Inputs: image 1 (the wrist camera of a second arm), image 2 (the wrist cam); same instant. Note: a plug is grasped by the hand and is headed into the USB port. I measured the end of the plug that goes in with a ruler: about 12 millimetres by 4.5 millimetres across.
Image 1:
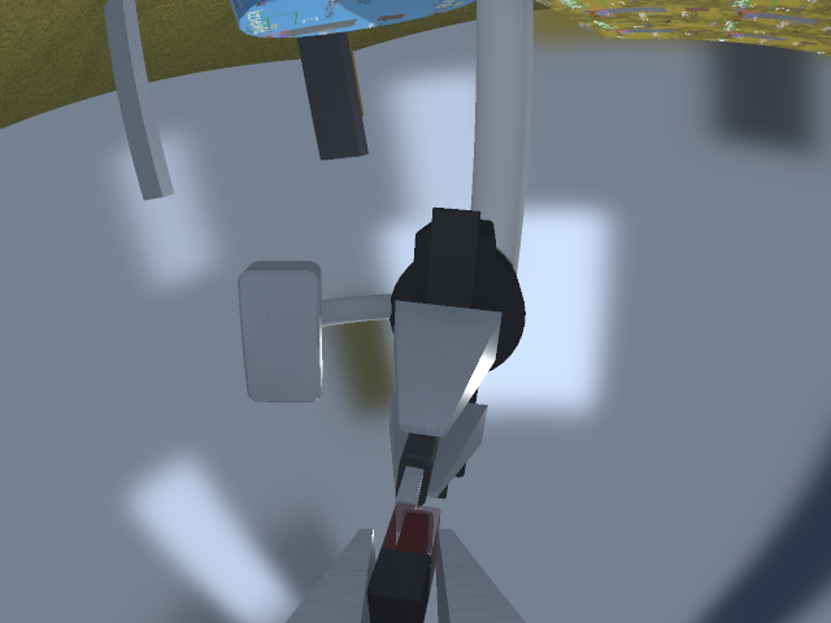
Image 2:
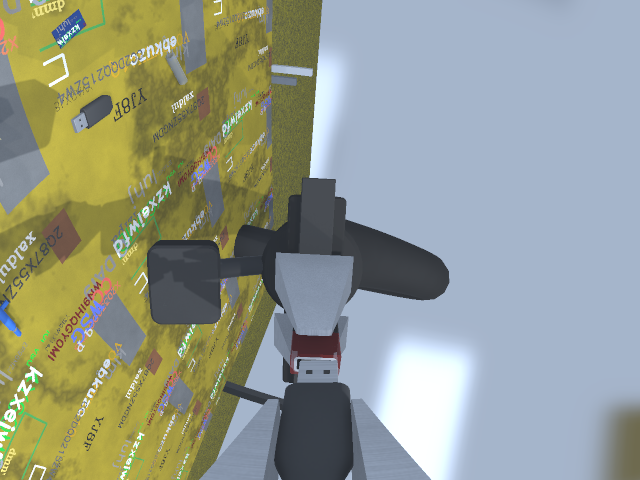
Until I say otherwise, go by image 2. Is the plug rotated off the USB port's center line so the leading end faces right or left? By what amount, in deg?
3° right
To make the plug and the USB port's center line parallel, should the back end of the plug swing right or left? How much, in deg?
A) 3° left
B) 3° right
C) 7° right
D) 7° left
B
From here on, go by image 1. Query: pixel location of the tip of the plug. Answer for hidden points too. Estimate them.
(402, 517)
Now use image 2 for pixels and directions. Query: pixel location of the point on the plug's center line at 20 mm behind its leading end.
(316, 411)
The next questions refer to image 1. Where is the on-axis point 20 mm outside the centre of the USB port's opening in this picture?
(431, 476)
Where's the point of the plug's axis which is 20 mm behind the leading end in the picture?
(417, 464)
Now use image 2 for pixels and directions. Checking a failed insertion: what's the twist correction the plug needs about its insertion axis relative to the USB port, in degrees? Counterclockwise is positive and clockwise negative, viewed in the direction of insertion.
-7°
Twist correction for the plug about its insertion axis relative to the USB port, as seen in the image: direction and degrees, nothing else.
clockwise 7°
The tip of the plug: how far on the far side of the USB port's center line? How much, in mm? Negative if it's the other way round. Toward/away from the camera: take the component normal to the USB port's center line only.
-4.1
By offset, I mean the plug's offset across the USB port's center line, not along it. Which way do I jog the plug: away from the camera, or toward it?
away
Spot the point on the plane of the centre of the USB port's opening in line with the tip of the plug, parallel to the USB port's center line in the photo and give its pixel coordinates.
(318, 355)
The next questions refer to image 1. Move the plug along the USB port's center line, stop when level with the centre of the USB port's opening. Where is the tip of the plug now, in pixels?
(398, 532)
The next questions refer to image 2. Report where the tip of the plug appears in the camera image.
(318, 365)
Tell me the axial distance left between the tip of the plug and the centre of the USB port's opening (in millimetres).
4.8
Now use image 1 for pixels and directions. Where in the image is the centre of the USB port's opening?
(417, 532)
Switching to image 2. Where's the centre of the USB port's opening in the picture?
(315, 365)
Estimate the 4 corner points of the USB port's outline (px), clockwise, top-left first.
(297, 358), (334, 360), (332, 370), (296, 369)
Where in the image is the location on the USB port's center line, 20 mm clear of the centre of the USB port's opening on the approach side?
(315, 408)
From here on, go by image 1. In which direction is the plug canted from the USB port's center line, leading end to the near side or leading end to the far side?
Far side
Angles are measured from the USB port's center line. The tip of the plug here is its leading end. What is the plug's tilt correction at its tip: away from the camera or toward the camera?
The tip needs 3° toward the camera.
